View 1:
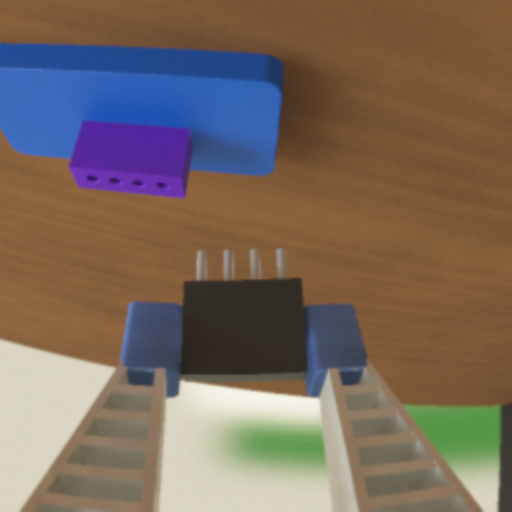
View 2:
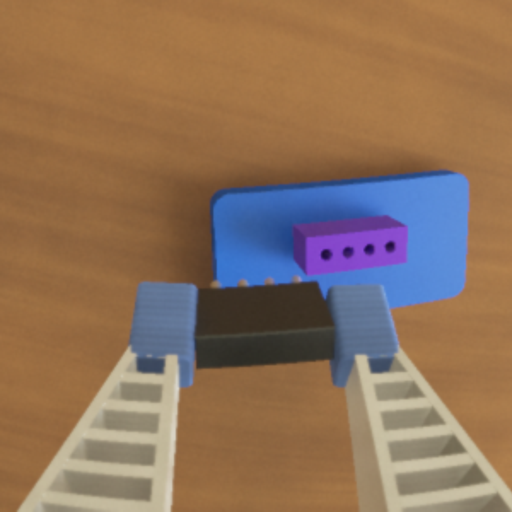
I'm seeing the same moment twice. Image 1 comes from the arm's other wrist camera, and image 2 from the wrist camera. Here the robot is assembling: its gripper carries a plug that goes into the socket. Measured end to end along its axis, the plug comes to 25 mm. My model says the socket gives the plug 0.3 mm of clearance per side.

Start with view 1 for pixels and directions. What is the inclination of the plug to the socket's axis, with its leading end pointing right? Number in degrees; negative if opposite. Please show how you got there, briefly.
Leading end at [242, 251]
20 mm back along its center line: [243, 351]
If it were straight, that would be at [229, 353]
The difference has a component of 11.8 px right
At about 5.62 px/mm, that's 11.8 / 5.62 = 2.1 mm
Its rear end leans asin(2.1 / 20) = 6° that way, so its leading end points left
=> -6
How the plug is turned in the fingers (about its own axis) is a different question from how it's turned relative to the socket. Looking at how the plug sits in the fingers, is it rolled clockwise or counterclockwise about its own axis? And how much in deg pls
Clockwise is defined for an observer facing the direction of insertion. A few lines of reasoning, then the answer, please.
Across its leading end, its midline runs from [197, 252] to [286, 250]
Square in the fingers, that would run from [197, 250] to [285, 252]
So it's rolled about 5° counterclockwise
=> 5° counterclockwise
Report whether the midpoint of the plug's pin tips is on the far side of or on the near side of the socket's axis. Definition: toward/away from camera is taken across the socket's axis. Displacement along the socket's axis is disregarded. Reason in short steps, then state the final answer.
View 1: leading end at [242, 251], socket at [126, 182]
View 2: leading end at [255, 283], socket at [358, 251]
Let g be the gap along the axis, d the offset away from view 1's camera, and s the offset to the right in view 1
s ≈ 25.1 mm
In view 1 it looks 7.9 mm out along the axis: 0.89 g + 0.46 d - 0.06 s = 7.9
In view 2 it looks 16.9 mm across the axis (down is positive): -0.85 d + 0.53 s = 16.9
Solving: g = 12.8 mm, d = -4.2 mm
=> near side
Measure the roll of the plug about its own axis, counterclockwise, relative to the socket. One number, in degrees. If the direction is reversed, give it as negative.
1
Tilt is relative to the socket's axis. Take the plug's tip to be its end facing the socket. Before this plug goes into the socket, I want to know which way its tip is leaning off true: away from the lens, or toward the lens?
Away from the lens
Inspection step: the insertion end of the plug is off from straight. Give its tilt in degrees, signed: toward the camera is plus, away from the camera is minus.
-6°
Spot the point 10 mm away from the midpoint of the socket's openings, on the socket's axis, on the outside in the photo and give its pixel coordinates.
[116, 225]
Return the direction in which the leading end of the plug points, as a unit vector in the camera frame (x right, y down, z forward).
[0.03, -0.77, 0.64]
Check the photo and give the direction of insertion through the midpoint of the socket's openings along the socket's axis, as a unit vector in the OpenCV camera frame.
[0.15, -0.82, 0.56]
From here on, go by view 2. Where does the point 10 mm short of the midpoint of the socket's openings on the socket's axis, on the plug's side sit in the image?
[375, 264]
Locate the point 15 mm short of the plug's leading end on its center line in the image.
[261, 319]
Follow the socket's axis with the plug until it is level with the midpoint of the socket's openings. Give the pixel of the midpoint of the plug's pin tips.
[245, 263]
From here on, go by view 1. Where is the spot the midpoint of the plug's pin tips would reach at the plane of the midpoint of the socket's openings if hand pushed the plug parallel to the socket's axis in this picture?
[248, 193]
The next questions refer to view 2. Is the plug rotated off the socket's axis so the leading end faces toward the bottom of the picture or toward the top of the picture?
up
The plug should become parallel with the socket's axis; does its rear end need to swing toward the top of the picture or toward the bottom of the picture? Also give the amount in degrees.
5° up
